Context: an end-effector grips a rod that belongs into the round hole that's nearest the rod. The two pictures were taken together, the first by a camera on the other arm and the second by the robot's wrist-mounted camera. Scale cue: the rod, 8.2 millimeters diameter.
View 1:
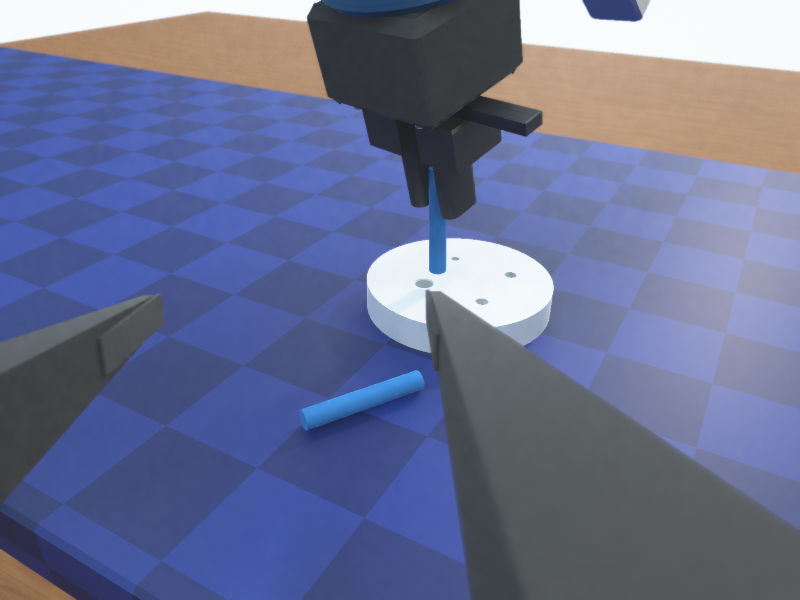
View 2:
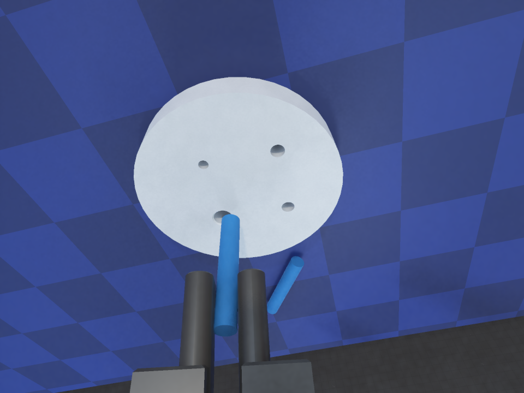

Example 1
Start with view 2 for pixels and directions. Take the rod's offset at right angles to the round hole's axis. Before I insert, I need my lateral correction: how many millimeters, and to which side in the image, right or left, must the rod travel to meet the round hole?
3.7 mm, left
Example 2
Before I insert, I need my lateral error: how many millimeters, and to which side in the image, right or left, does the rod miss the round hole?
3.7 mm, right
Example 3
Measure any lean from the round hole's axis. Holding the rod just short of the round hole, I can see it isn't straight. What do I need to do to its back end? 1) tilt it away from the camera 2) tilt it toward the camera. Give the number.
2
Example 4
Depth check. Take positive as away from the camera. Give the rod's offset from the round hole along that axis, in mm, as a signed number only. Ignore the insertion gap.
-5.2
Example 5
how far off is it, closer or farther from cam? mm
closer, 5.2 mm
